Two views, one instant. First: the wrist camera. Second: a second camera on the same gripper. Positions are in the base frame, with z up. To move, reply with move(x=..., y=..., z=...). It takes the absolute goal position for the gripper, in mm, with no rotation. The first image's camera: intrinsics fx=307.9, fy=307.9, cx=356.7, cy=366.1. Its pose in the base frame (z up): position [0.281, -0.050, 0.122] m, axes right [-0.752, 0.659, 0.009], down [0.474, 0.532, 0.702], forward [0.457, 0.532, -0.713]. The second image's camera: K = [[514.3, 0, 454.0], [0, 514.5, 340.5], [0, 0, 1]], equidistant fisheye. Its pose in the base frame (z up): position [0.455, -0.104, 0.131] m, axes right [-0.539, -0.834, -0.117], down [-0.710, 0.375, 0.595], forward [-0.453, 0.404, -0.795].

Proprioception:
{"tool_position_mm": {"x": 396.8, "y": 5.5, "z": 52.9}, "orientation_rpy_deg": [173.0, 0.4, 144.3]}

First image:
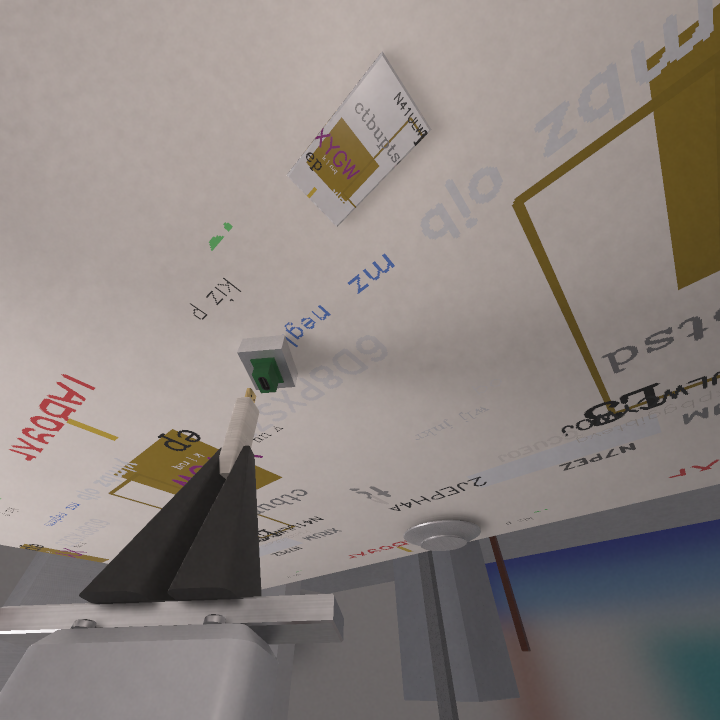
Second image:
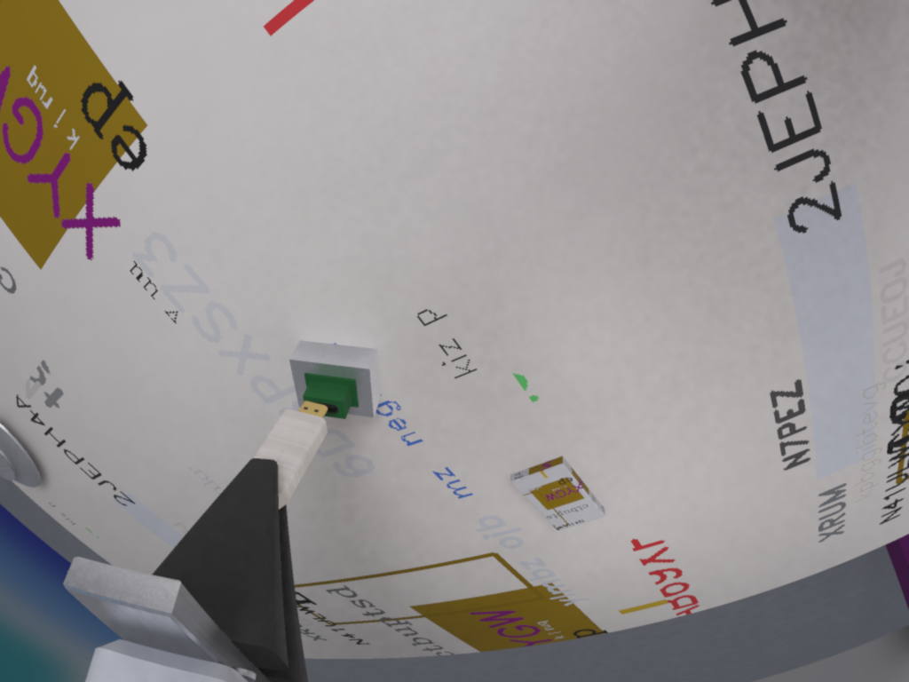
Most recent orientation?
[173.0, 0.4, 144.3]
